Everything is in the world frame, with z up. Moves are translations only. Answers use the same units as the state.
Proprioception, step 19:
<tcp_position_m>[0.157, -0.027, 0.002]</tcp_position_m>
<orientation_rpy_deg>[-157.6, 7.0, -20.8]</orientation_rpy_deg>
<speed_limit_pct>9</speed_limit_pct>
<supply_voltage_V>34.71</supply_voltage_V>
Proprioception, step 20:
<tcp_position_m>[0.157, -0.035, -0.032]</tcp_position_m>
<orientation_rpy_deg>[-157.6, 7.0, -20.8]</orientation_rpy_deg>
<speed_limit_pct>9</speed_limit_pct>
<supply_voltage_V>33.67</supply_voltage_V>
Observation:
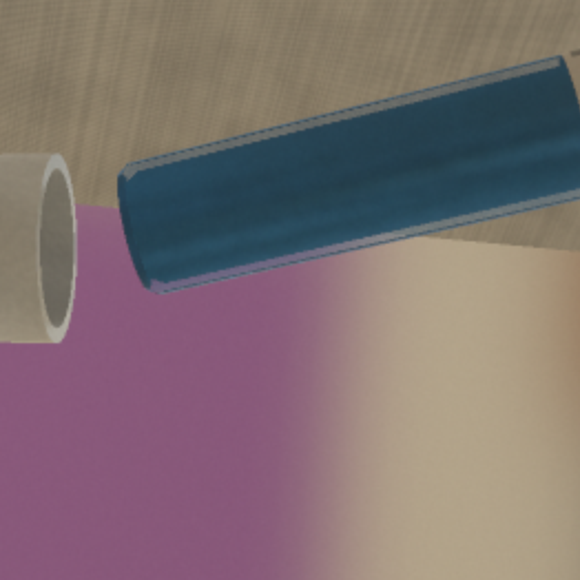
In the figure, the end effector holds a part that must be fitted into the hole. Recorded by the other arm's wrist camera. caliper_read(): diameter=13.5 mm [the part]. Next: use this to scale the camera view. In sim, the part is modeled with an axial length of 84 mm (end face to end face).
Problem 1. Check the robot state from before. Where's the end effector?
[0.157, -0.035, -0.032]
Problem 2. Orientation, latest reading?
[-157.6, 7.0, -20.8]
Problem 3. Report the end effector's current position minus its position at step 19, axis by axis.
[0.000, -0.008, -0.034]
